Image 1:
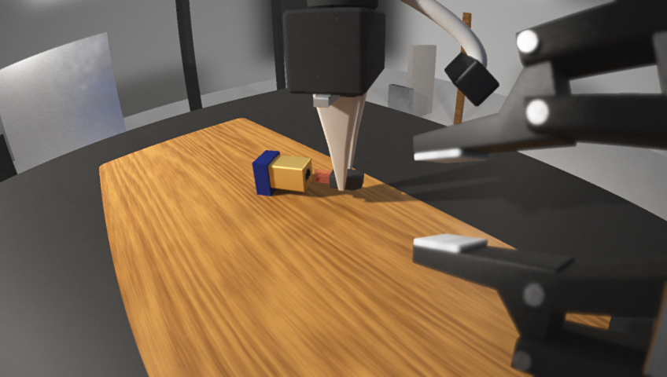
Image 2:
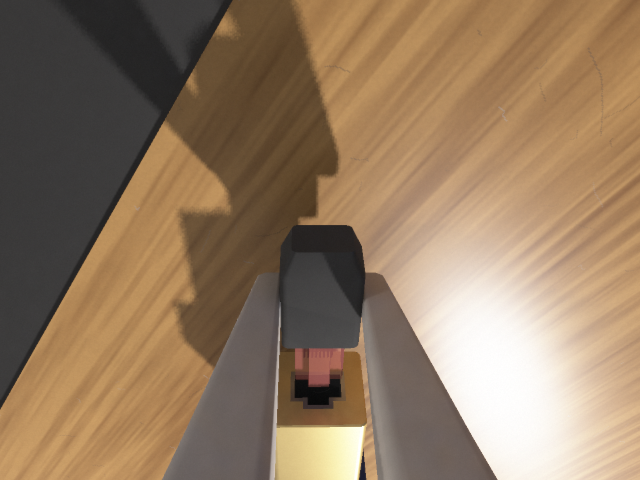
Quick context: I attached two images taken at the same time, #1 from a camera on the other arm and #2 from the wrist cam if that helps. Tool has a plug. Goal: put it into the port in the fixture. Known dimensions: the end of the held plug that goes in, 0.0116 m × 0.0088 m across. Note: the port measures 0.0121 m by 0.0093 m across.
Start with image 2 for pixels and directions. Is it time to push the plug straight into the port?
Yes. It's lined up and straight, so slide it straight in.
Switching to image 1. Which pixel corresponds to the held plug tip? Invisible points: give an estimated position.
(315, 175)
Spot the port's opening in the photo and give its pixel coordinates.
(307, 174)
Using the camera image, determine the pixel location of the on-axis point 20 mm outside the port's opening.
(329, 177)
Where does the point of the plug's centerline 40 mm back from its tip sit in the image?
(359, 180)
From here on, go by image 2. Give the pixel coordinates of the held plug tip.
(318, 369)
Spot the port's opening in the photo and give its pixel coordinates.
(317, 386)
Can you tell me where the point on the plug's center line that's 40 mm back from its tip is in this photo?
(322, 248)
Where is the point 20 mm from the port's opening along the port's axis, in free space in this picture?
(319, 335)
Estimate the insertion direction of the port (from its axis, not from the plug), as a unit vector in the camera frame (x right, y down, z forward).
[-0.02, 0.78, 0.63]
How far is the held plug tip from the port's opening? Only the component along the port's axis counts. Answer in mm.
7 mm
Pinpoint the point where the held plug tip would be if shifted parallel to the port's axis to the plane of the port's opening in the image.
(317, 386)
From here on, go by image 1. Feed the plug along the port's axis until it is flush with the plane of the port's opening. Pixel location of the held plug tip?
(307, 174)
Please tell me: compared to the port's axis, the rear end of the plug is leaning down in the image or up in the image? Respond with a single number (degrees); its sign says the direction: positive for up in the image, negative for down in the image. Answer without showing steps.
0
